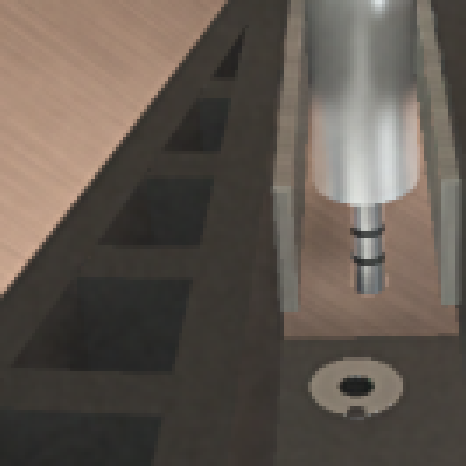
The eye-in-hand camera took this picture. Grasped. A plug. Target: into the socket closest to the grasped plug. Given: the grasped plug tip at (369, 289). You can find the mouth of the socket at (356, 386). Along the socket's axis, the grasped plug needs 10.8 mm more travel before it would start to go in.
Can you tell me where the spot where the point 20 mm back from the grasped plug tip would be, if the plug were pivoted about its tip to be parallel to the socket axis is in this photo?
(371, 125)
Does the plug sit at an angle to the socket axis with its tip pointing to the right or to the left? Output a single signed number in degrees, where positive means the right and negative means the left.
2
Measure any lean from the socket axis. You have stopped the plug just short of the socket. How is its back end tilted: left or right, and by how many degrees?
Left, 2°
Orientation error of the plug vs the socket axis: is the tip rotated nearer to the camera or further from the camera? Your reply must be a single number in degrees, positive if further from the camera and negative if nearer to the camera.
0
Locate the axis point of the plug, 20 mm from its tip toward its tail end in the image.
(364, 126)
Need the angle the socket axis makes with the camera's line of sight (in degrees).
50
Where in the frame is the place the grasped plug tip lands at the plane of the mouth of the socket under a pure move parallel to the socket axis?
(368, 367)
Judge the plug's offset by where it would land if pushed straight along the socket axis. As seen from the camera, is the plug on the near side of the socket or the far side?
far
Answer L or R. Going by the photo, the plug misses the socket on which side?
R
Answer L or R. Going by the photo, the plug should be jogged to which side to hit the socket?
L
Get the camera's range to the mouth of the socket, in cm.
14.5 cm
